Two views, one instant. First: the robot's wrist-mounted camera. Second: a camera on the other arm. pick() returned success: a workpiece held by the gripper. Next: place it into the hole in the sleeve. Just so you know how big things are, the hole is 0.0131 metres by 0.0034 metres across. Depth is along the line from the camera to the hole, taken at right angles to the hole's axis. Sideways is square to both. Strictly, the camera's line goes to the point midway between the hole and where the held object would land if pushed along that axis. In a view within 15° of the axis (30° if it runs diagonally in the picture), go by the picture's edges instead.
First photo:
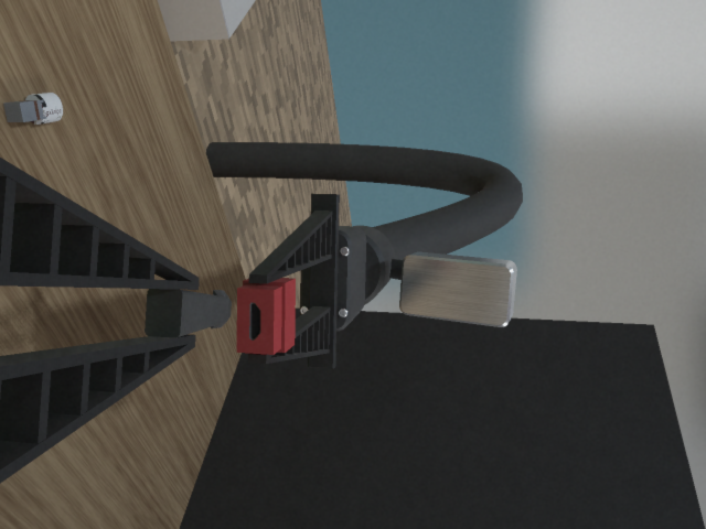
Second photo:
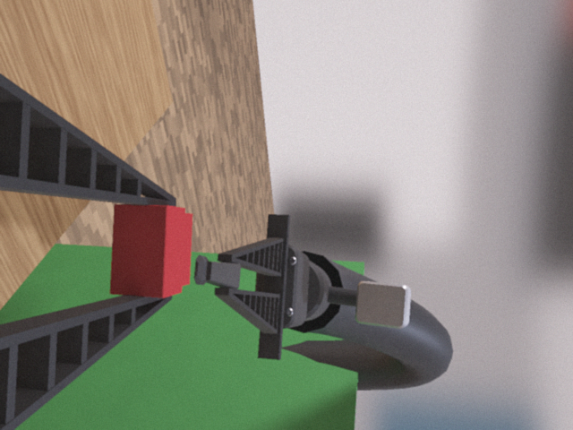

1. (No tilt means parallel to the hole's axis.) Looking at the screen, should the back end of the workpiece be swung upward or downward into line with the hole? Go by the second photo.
upward

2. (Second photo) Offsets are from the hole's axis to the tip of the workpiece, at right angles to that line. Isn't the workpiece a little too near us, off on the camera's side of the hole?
No

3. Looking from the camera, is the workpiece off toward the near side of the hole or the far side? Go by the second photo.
Far side

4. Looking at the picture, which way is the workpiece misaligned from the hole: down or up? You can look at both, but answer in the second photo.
Down

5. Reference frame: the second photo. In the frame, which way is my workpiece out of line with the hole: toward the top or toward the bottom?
bottom
